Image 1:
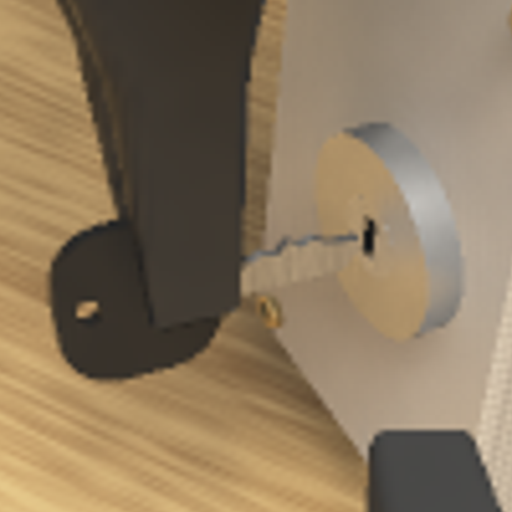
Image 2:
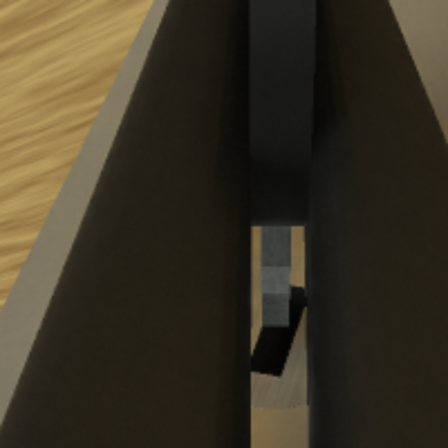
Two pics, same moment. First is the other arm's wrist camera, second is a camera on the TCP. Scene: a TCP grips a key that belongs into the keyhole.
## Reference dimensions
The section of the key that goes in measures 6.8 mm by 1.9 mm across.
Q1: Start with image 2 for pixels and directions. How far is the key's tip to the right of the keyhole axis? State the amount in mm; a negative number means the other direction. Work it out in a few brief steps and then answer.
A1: Tip at (275, 313), keyhole at (279, 329)
Gap along the axis ≈ 2.0 mm
Pushed straight in, it lands at (279, 328)
Its miss has a component of 0.2 px right
Scale that way ≈ 13.88 px/mm
Offset = 0.2 / 13.88 = 0.0 mm
Final answer: 0.0
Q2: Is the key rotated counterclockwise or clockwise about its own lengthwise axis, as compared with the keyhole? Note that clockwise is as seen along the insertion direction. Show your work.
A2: Across its tip, its midline runs from (261, 313) to (288, 313)
Matched to the keyhole, that would run from (262, 310) to (287, 317)
So it's rolled about 18° counterclockwise
Final answer: counterclockwise
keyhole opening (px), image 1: (369, 237)
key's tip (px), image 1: (357, 242)
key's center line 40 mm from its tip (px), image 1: (92, 307)
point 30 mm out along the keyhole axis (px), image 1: (185, 302)
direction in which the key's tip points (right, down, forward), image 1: [0.95, -0.23, 0.20]
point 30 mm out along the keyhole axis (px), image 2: (195, 46)
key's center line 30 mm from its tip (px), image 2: (278, 16)
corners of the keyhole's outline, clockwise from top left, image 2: (277, 283), (311, 288), (281, 377), (246, 371)
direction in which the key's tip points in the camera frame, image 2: [-0.02, 0.65, 0.76]
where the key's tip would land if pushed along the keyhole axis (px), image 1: (369, 237)
